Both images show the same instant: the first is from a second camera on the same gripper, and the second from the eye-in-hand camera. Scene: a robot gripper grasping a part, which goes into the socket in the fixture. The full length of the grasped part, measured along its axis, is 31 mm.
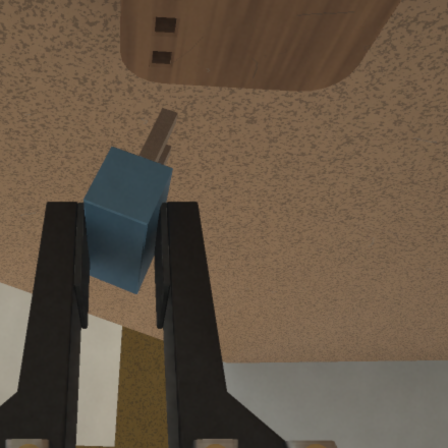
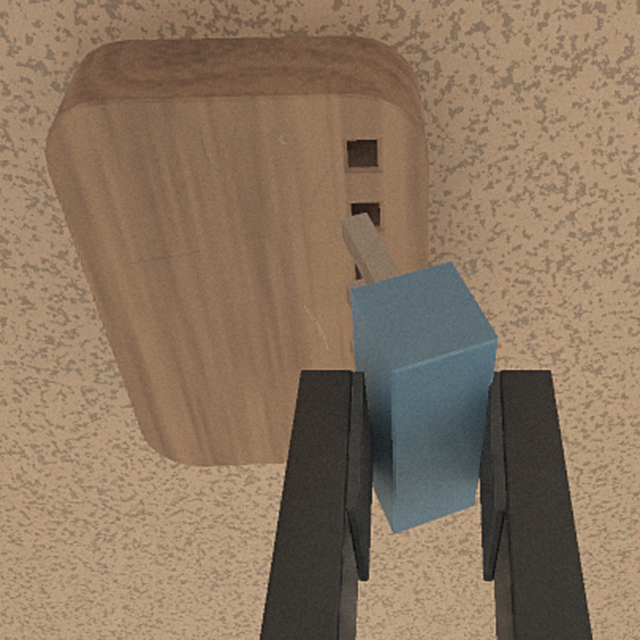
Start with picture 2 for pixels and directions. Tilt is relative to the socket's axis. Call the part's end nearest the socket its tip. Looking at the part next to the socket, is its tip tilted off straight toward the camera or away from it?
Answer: Its tip is tilted off toward the camera.
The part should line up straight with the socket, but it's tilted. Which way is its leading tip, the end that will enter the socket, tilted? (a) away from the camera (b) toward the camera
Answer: b
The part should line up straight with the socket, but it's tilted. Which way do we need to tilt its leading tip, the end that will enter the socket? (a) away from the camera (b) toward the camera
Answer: a
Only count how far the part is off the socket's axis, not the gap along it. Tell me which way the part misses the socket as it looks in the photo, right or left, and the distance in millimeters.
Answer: Left, 1.6 millimeters
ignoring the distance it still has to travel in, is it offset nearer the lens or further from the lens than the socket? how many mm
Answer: nearer the lens, 7.8 mm
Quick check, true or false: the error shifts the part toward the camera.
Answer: True
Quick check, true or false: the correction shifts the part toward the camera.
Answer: False
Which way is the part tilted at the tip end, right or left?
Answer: Left
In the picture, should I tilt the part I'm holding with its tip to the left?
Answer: No
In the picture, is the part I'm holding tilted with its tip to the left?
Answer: Yes
